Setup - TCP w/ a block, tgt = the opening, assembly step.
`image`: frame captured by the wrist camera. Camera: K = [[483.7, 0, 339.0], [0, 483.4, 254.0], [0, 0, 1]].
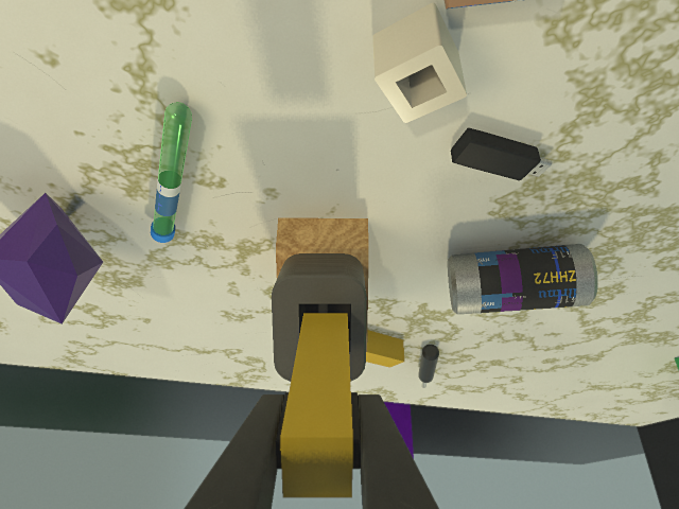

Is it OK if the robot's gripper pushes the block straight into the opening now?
Yes. It's lined up and straight, so slide it straight in.
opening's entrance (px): x=325, y=328
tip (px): x=325, y=333
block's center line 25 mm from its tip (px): x=323, y=367
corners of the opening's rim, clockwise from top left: x=298, y=303, x=351, y=304, x=350, y=351, x=299, y=351
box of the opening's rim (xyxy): [298, 303, 351, 351]
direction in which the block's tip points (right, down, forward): [0.00, -0.26, 0.96]
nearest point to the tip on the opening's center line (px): x=324, y=333
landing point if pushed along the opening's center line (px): x=326, y=328
